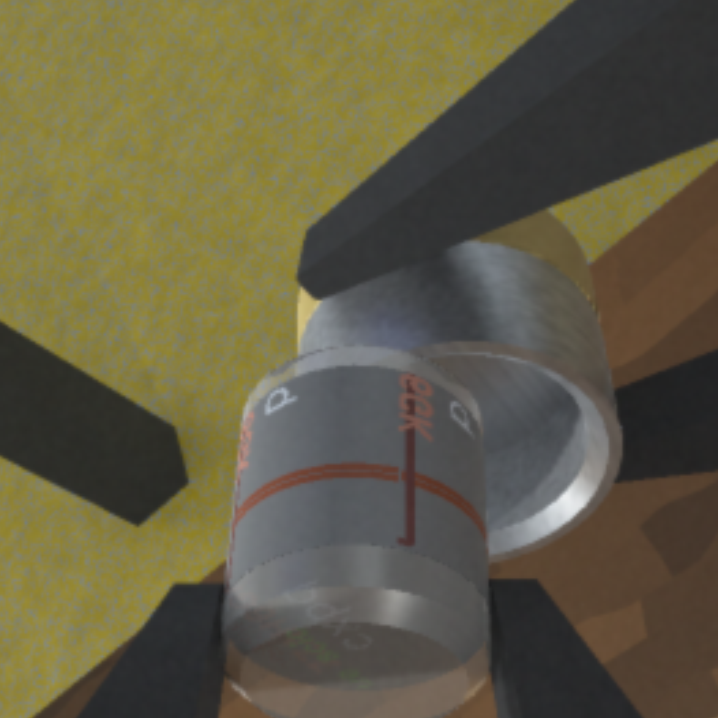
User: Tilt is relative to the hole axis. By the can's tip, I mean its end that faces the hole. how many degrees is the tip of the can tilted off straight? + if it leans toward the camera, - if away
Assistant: +2°

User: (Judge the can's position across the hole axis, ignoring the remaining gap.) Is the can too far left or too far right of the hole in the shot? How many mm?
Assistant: Left, 9.6 mm

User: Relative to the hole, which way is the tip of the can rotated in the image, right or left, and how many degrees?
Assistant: Right, 2 degrees

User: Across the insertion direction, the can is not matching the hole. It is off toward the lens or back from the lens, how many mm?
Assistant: Toward the lens, 16.5 mm.

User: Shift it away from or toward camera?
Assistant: Away
